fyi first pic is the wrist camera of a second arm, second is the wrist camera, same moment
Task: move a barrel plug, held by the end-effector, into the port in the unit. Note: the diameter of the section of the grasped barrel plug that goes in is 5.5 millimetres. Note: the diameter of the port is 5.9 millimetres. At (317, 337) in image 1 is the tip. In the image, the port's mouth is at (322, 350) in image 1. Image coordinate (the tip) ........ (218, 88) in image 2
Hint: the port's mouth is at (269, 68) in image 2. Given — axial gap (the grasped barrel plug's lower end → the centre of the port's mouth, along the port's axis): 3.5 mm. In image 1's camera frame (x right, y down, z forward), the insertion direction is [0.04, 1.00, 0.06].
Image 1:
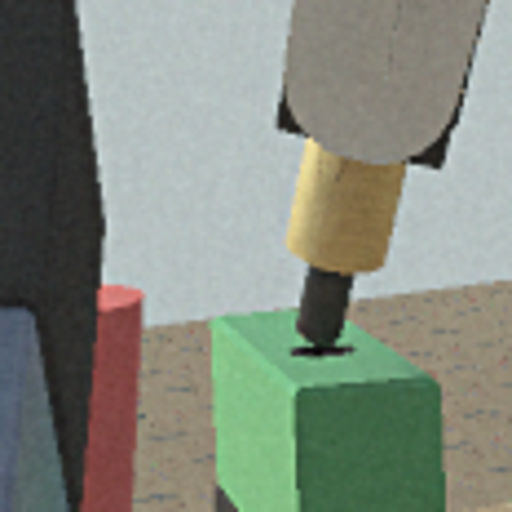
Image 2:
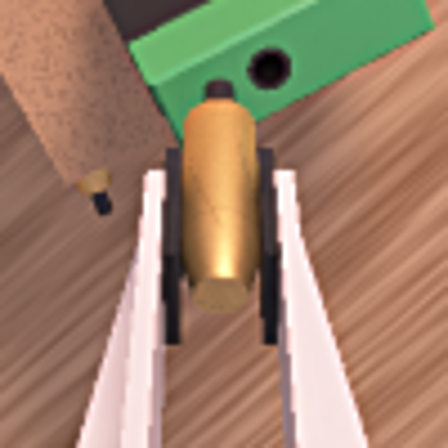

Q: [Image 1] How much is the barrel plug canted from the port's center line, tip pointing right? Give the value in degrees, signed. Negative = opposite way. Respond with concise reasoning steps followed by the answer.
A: Tip at (317, 337)
20 mm back along its center line: (351, 177)
If it were straight, that would be at (309, 163)
The difference has a component of 40.8 px right
At about 8.83 px/mm, that's 40.8 / 8.83 = 4.6 mm
Its back end leans asin(4.6 / 20) = 13° that way, so its tip points left
Final answer: -13

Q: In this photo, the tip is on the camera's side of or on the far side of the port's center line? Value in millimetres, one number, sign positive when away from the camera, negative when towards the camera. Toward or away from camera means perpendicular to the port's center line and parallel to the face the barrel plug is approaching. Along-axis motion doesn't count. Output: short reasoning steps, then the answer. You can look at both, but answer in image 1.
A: Image 1: tip at (317, 337), port at (322, 350)
Image 2: tip at (218, 88), port at (269, 68)
Let g be the gap along the axis, d the offset away from image 1's camera, and s the offset to the right in image 1
s ≈ -0.6 mm
In image 1 it looks 1.5 mm out along the axis: 0.98 g + 0.19 d = 1.5
In image 2 it looks -8.8 mm across the axis (right is positive): 0.89 d - 0.45 s = -8.8
Solving: g = 3.5 mm, d = -10.2 mm
Final answer: -10.2

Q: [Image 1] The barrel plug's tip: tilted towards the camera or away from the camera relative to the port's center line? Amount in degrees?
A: away, 16°
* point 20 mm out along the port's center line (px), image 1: (315, 184)
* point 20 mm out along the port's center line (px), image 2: (303, 108)
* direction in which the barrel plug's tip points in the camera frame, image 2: [-0.01, -0.56, 0.83]
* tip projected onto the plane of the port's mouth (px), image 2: (214, 81)
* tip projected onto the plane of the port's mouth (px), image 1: (318, 367)

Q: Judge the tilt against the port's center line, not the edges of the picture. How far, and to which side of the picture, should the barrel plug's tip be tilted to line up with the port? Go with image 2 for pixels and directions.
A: 12° to the left
